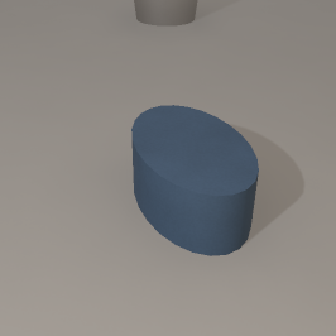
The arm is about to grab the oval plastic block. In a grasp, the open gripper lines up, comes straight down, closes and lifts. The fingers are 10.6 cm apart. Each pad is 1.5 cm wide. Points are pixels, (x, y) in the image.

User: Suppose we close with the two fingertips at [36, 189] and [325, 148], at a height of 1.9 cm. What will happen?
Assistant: It's held firmly, and lifts cleanly.
